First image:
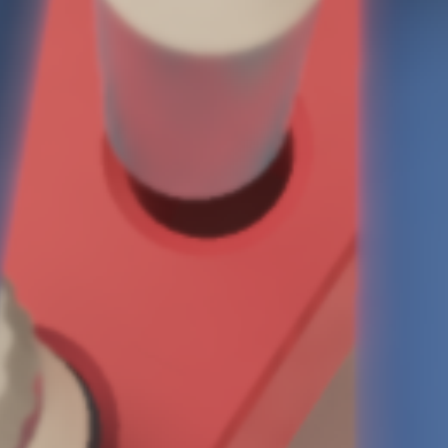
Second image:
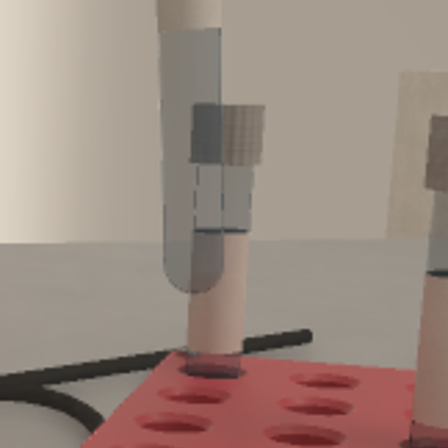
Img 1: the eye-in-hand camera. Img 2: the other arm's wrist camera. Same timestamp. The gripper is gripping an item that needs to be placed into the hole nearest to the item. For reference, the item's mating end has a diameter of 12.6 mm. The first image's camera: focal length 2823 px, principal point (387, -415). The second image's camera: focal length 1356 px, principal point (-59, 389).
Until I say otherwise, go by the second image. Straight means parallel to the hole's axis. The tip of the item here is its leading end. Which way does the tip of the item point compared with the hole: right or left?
Right
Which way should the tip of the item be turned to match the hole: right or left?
Left
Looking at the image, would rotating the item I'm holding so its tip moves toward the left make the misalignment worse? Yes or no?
No
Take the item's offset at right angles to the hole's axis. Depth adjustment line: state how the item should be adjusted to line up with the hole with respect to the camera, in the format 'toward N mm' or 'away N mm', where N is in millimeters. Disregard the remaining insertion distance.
toward 1.4 mm
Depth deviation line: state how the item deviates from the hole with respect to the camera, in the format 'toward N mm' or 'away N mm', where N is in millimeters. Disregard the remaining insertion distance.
away 1.4 mm
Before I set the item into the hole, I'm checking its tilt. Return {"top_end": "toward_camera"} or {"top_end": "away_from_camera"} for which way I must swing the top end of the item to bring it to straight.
{"top_end": "away_from_camera"}
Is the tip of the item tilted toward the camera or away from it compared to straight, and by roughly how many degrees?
Away from the camera, 2°
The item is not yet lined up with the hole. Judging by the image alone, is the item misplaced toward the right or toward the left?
Toward the left
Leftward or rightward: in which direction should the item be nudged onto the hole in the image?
Rightward
